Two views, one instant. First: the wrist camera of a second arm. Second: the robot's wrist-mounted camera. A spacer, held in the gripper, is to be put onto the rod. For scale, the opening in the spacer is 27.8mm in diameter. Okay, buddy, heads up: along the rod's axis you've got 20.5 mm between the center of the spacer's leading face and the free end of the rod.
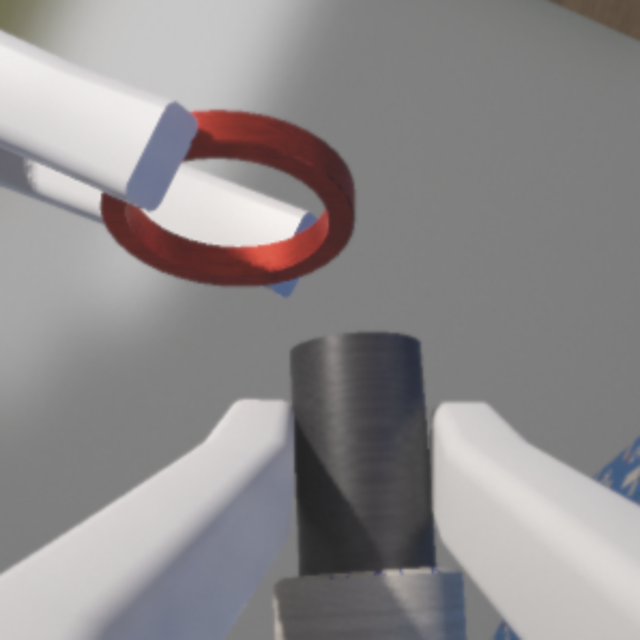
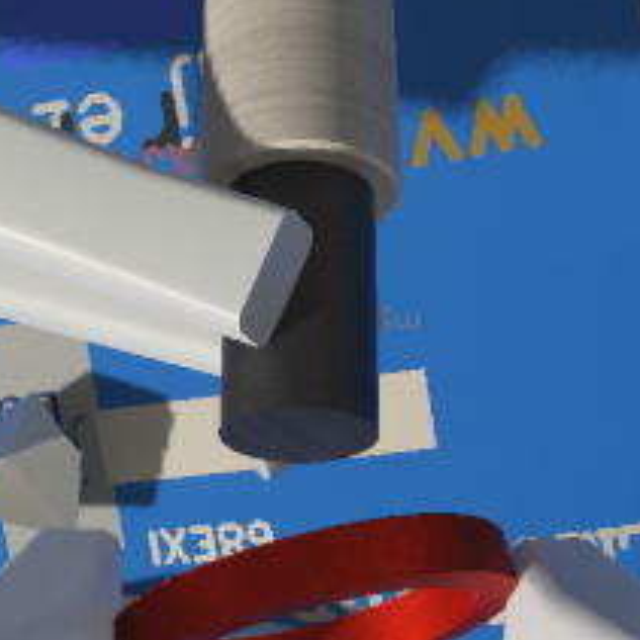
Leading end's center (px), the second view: [308, 589]
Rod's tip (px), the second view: [299, 436]
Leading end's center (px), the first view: [226, 221]
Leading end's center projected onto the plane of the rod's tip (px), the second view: [310, 370]
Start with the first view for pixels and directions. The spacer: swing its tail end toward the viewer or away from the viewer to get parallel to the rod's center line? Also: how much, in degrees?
Toward, 14°
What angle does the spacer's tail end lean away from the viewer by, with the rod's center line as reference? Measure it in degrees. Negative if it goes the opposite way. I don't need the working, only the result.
14
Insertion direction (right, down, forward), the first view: [0.02, 0.92, -0.39]
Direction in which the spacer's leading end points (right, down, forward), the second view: [-0.19, -0.85, 0.48]
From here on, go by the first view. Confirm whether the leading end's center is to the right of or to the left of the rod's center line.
Left
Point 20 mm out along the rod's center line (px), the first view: [344, 199]
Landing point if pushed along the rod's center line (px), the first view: [231, 368]
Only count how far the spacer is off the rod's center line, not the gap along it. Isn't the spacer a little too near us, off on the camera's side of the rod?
No
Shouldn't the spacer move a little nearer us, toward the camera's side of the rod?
Yes
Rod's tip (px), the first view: [355, 349]
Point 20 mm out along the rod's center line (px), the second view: [295, 628]
